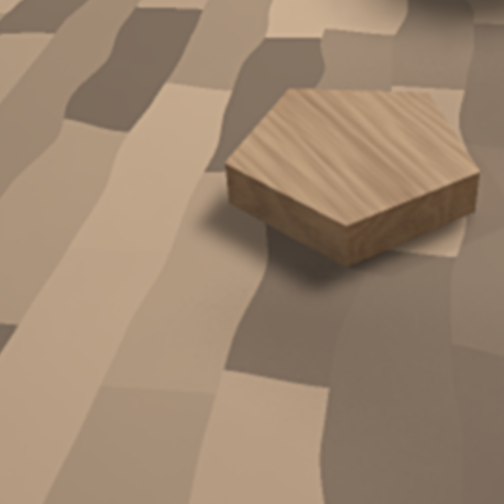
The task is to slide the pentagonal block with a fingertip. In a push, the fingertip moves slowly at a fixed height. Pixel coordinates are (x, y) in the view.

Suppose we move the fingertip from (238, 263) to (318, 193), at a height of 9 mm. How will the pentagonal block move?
It slides along with almost no turn.
